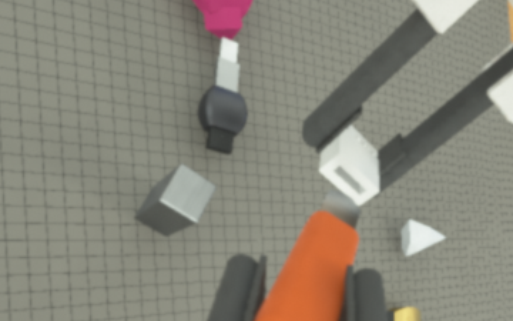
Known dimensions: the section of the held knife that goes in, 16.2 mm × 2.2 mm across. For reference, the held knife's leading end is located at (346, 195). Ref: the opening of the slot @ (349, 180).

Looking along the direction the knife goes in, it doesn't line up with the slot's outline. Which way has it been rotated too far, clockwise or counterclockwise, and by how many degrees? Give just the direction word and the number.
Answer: counterclockwise 16
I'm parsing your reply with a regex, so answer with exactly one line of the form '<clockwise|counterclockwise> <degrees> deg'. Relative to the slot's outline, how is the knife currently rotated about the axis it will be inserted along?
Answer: counterclockwise 16 deg
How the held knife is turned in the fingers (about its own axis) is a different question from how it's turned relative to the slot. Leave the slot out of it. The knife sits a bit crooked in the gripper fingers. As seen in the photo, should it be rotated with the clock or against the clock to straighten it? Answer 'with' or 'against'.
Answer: against
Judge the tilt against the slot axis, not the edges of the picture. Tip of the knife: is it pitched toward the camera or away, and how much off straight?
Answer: Away, 18°
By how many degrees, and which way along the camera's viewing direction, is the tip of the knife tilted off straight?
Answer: 18° away from the camera
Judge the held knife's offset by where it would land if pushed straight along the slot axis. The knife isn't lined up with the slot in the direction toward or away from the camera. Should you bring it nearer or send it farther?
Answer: Nearer
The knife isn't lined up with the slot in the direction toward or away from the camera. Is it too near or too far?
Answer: Too far
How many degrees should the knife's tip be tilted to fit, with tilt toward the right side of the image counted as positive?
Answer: -7°
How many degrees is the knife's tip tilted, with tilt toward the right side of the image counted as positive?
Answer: 7°
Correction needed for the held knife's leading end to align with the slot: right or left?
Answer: right
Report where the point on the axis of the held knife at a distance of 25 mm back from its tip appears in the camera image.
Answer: (337, 217)
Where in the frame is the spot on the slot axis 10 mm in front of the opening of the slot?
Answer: (349, 194)
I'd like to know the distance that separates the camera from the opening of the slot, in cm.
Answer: 21.6 cm
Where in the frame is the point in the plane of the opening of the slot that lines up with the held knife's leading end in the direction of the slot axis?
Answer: (346, 182)
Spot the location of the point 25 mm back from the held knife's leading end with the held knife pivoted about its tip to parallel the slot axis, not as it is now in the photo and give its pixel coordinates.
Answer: (345, 233)
